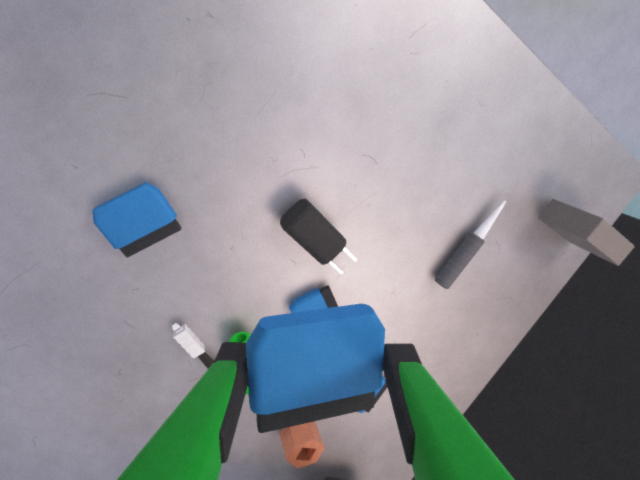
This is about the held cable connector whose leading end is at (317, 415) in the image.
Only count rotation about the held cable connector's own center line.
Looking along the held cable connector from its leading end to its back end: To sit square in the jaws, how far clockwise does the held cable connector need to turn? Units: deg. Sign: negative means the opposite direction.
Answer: -18
